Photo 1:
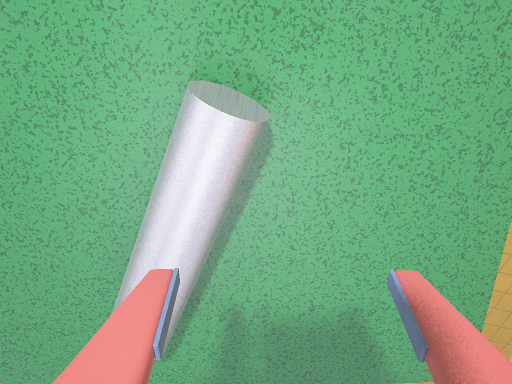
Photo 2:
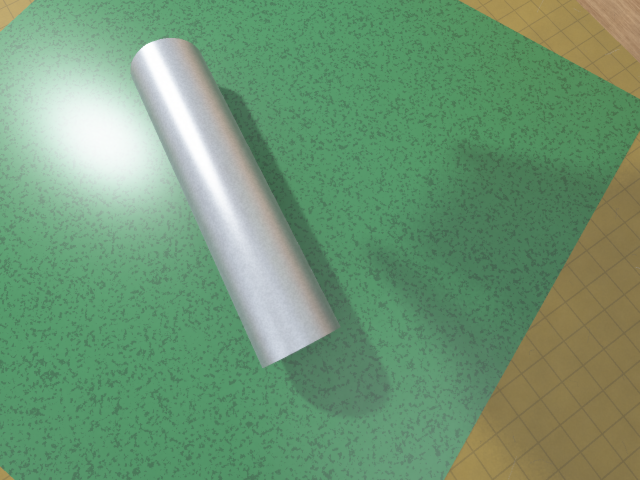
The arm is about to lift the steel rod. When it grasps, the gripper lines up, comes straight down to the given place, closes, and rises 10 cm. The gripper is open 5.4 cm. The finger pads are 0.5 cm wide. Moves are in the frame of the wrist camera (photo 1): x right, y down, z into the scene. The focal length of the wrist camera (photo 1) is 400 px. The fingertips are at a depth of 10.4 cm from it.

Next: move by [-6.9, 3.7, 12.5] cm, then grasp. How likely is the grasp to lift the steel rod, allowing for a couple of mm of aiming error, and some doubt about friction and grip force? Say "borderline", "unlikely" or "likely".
unlikely

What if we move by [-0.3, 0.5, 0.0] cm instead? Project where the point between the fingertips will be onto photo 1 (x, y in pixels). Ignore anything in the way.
[270, 295]

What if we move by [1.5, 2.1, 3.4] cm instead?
[320, 316]

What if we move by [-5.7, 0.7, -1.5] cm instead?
[28, 319]

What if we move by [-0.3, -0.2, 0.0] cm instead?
[271, 268]
